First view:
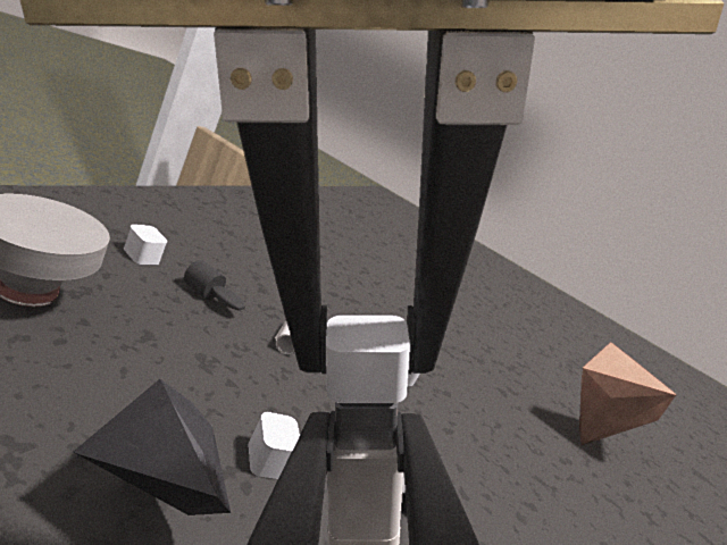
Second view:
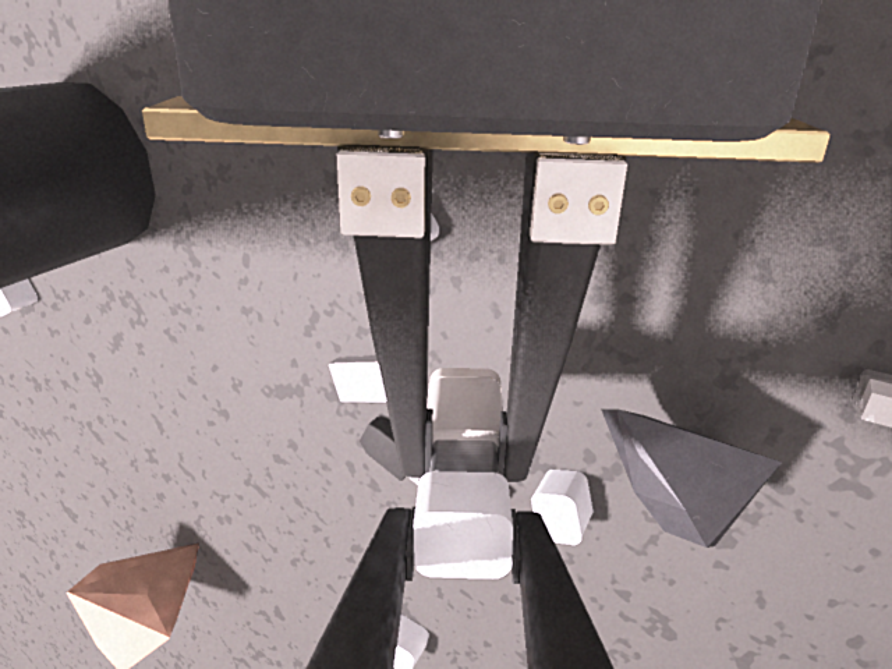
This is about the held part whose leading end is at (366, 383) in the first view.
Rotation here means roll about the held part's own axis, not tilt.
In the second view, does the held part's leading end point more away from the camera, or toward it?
Away
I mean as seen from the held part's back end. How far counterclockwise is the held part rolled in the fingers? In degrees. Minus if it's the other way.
0
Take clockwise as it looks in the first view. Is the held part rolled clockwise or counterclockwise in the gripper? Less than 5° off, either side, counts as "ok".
ok
